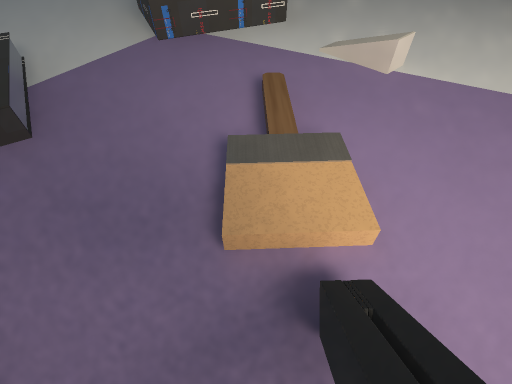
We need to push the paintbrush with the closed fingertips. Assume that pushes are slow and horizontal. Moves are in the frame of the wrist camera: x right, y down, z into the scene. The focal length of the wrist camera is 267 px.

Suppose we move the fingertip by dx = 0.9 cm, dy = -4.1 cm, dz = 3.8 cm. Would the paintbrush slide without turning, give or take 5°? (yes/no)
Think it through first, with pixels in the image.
The push goes from (345, 308) to (337, 192).
In the image, it goes mostly up.
The center of mass is at (285, 153).
The push's line passes right of the center of mass.
Pushing up, right of the center of mass, turns it counterclockwise.
Answer: no

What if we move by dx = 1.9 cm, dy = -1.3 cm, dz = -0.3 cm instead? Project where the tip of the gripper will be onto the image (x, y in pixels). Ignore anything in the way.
(403, 273)

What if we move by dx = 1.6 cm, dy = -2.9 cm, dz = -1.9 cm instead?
(424, 235)
